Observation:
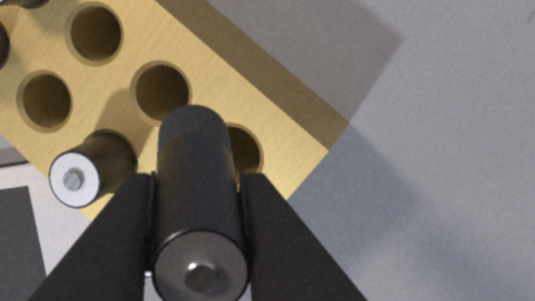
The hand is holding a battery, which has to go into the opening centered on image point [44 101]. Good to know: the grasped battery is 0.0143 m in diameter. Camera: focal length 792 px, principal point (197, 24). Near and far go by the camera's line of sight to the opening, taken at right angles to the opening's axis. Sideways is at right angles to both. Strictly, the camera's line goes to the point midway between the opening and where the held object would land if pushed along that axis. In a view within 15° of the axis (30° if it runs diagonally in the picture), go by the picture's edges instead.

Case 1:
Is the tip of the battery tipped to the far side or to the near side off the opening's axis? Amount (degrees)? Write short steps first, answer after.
Tip at (193, 136)
50 mm back along its center line: (201, 273)
If it were straight, that would be at (80, 208)
The difference has a component of 74.1 px to the near side
At about 6.3 px/mm, that's 74.1 / 6.3 = 11.8 mm
Its rear end leans asin(11.8 / 50) = 14° that way, so its tip points to the far side
So: 14° to the far side

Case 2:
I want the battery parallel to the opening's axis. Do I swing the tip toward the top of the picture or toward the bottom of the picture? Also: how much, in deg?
17° down

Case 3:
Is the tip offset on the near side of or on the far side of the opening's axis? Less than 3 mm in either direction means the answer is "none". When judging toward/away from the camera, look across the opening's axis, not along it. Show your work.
Tip at (193, 136), opening at (44, 101)
Gap along the axis ≈ 37.4 mm
Pushed straight in, it lands at (242, 105)
Its miss has a component of 180.5 px to the near side
Scale that way ≈ 3.54 px/mm
Offset = 180.5 / 3.54 = 51.0 mm
So: Near side
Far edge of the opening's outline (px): (22, 111)
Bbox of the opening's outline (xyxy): [20, 74, 68, 128]
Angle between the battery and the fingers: 9°
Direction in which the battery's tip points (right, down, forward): [-0.03, -0.25, 0.97]
